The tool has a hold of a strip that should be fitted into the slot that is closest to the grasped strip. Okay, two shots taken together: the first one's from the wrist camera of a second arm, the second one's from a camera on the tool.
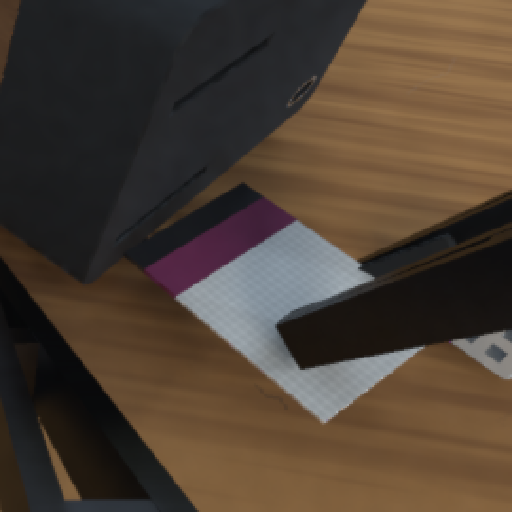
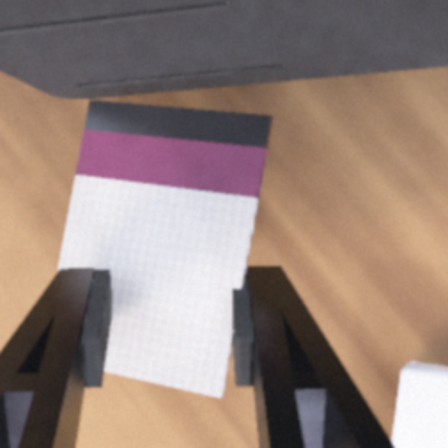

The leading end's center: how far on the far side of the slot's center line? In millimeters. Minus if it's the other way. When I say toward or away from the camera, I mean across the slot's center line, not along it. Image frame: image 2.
+0.1
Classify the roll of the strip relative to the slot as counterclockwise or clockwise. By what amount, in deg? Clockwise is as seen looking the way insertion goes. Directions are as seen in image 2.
7° counterclockwise
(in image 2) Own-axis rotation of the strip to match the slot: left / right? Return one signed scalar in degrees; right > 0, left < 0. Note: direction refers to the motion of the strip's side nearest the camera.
+7
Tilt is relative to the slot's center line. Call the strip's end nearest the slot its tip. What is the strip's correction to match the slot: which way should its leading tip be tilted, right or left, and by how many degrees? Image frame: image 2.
Left, 11 degrees
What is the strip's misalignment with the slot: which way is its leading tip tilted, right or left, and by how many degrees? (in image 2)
Right, 11 degrees
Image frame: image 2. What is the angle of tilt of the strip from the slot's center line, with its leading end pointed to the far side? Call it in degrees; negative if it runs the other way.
-1
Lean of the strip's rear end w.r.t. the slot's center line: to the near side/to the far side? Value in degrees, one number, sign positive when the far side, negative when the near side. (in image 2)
+1
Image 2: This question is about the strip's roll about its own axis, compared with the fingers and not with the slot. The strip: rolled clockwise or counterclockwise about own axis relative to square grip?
counterclockwise
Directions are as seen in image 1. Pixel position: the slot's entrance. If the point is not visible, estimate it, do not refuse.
(163, 203)
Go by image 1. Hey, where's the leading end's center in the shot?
(184, 217)
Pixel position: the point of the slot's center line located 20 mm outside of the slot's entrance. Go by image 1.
(283, 278)
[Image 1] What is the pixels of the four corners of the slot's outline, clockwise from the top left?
(117, 238), (207, 165), (203, 172), (113, 246)
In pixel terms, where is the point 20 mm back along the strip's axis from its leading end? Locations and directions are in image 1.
(297, 303)
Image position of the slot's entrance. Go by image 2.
(176, 76)
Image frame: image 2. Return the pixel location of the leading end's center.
(177, 107)
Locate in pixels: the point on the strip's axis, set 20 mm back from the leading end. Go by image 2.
(148, 265)
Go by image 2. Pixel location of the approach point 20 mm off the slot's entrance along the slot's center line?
(178, 236)
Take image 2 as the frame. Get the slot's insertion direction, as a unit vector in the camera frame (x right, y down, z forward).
[-0.01, -1.00, 0.07]
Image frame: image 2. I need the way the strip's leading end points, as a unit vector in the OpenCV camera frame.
[0.18, -0.98, 0.05]
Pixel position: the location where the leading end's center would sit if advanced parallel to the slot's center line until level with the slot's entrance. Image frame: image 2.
(177, 76)
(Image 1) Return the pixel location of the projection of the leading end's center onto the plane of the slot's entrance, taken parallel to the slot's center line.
(162, 204)
